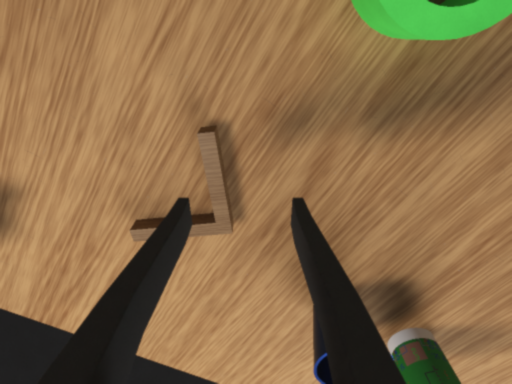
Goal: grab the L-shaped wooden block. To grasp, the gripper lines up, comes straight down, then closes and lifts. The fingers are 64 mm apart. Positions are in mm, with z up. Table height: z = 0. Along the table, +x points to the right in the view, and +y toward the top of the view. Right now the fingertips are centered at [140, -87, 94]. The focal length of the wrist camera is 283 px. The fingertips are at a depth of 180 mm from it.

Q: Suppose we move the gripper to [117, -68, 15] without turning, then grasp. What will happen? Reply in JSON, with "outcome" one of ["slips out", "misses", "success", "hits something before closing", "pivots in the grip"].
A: {"outcome": "success"}
